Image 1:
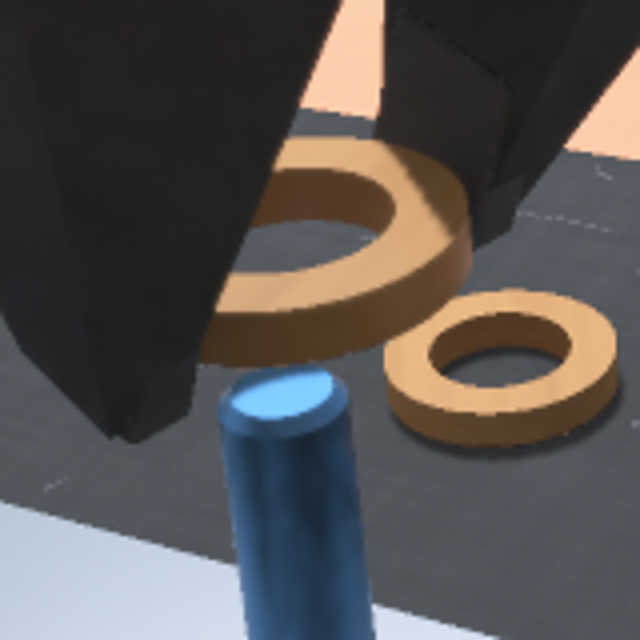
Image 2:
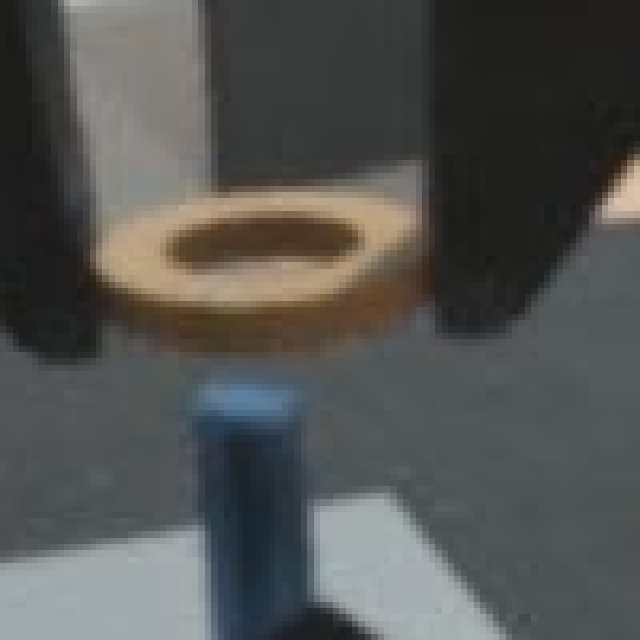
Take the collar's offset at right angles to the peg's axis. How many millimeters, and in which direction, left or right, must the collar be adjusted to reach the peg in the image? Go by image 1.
1.7 mm, left

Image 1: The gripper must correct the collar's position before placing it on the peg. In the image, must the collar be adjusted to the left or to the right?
To the left

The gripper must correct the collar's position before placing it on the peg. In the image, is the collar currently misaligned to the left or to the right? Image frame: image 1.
To the right

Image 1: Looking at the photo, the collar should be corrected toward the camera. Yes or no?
Yes

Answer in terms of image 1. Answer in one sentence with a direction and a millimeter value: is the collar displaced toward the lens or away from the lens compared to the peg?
It is displaced 1.5 mm away from the lens.
